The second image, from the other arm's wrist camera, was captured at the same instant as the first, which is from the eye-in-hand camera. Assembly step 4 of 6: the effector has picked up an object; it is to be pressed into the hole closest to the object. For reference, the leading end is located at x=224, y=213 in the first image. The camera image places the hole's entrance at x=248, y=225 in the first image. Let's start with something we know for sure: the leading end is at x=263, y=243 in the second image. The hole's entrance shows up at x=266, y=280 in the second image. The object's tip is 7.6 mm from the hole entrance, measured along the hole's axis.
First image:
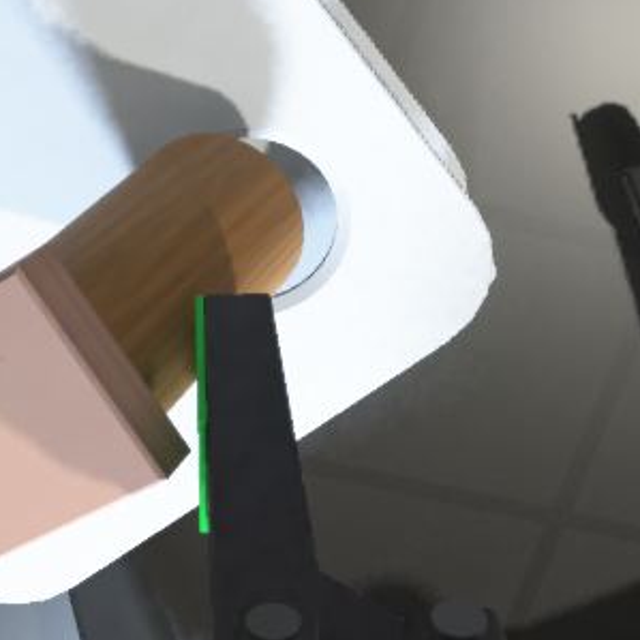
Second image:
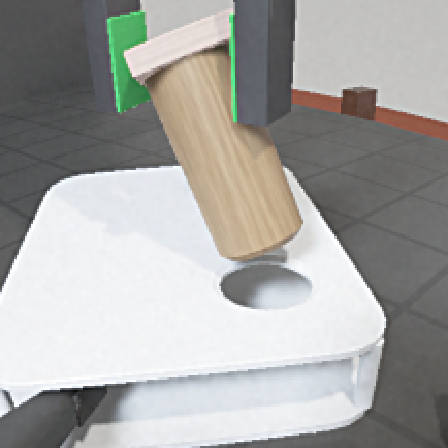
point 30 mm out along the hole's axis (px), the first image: x=258, y=324
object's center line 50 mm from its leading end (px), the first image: x=43, y=386
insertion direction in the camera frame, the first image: [0.00, -0.46, 0.89]
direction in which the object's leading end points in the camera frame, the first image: [0.42, -0.43, 0.80]
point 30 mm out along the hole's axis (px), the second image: x=268, y=171
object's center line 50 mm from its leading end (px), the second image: x=190, y=67
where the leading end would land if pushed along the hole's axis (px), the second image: x=263, y=268
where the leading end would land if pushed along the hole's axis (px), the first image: x=223, y=191

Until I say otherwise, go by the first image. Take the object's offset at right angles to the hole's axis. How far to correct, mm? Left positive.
-3 mm

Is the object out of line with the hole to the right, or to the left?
left

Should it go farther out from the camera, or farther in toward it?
Farther out from the camera, 5 mm.

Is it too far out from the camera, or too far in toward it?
Too far in toward the camera, 5 mm.

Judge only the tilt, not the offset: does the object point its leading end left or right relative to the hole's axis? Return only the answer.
right

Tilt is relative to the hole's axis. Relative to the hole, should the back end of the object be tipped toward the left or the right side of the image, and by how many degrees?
Toward the right side, 25 degrees

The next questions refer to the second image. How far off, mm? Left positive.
1 mm

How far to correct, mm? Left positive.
-1 mm
